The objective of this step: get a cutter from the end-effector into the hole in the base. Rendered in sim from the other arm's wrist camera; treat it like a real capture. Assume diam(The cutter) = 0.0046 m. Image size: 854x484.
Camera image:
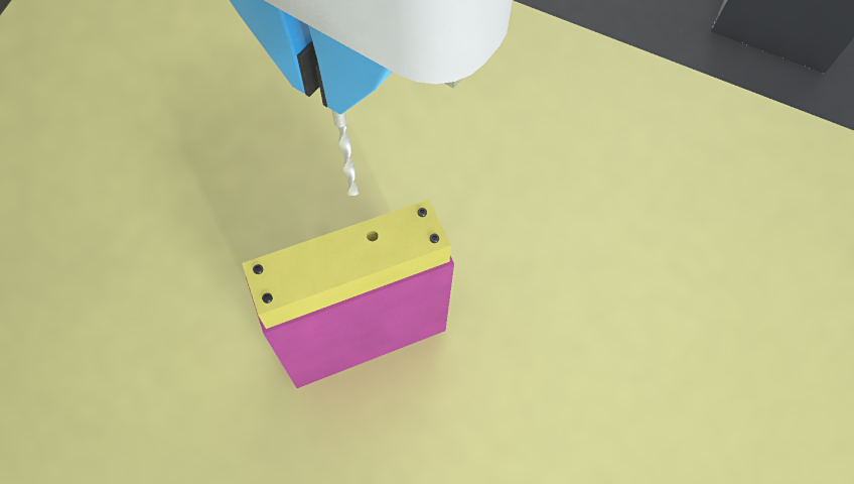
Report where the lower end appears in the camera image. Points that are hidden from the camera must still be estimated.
[352, 193]

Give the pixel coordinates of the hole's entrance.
[372, 236]

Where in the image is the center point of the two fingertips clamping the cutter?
[324, 93]

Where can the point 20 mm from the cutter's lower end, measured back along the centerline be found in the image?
[345, 152]

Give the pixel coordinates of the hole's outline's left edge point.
[366, 236]

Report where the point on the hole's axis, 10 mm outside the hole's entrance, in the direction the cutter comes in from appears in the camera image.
[371, 224]

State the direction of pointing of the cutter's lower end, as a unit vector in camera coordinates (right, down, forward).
[0.04, 0.70, 0.71]

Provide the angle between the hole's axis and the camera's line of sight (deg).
28

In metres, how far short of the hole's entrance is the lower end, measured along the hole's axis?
0.036 m

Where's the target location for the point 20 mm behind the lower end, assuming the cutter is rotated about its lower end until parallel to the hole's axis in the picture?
[348, 164]

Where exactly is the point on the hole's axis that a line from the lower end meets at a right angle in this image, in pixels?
[367, 191]

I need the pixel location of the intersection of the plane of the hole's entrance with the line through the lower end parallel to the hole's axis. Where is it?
[359, 237]

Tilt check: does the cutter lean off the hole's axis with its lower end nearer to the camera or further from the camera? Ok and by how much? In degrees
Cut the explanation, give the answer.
17° nearer

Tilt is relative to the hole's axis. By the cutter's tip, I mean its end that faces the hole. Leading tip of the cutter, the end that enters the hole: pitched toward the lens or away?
Toward the lens
